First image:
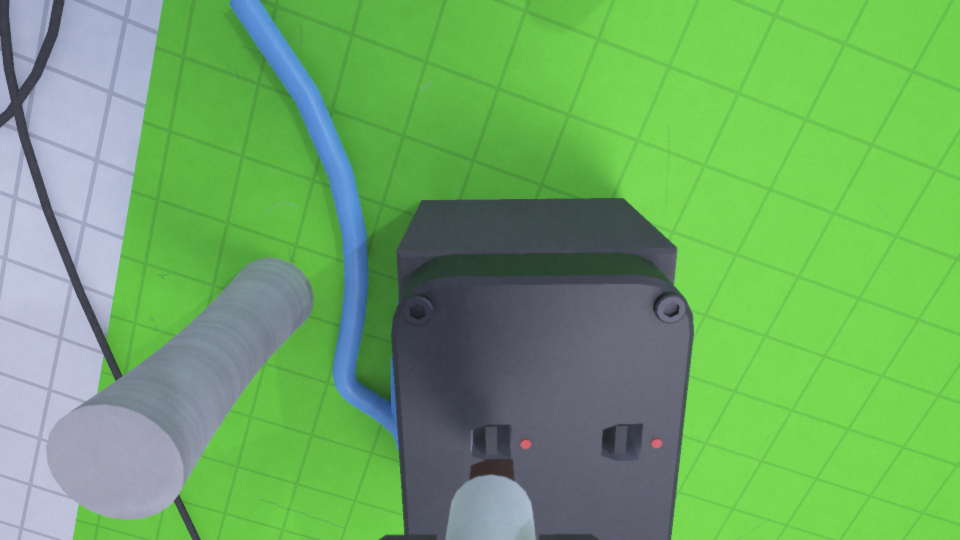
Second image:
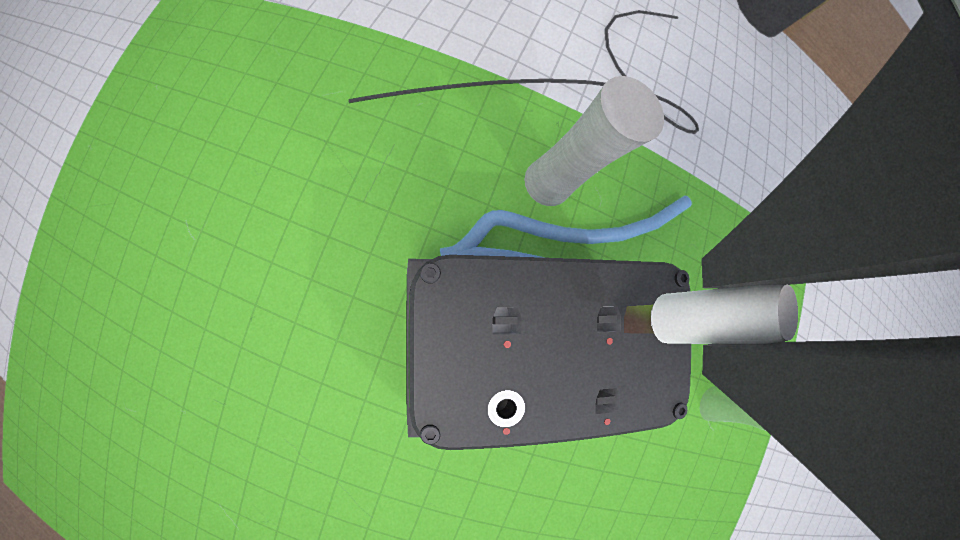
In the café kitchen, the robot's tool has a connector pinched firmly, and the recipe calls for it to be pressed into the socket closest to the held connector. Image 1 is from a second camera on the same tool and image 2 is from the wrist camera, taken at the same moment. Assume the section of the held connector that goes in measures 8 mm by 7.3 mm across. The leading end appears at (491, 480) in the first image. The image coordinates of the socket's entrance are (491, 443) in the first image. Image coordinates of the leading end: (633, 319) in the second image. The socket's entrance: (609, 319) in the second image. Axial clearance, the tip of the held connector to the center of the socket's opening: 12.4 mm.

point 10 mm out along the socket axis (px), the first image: (491, 476)
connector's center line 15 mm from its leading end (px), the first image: (491, 524)
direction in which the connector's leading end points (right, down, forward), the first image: [0.03, -0.08, 1.00]
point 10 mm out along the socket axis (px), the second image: (625, 319)
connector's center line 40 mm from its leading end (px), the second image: (761, 314)
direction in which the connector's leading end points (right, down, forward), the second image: [-0.42, 0.11, 0.90]
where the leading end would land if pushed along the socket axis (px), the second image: (612, 319)
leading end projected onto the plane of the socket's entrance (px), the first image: (491, 438)
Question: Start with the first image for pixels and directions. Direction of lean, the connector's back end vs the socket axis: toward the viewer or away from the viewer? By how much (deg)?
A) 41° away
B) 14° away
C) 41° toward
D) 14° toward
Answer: D
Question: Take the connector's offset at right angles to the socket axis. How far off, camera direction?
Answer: 1.0 mm too close to the camera.
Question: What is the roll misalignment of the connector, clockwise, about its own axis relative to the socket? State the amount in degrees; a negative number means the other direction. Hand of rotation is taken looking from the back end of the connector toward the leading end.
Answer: 0
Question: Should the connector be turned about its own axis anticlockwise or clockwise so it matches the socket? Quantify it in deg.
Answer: 0°
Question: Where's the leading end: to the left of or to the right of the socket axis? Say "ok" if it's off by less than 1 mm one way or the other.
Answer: ok
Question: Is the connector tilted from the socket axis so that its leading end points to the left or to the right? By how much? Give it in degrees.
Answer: right, 1°
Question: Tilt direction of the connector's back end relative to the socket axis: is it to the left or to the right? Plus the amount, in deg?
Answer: left, 1°
